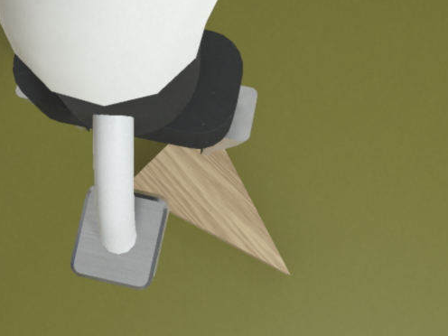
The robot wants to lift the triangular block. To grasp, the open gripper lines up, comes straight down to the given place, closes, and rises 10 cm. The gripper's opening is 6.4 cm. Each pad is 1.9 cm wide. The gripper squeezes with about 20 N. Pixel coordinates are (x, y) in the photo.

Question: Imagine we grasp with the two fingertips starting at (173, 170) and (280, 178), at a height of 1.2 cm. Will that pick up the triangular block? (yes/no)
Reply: no
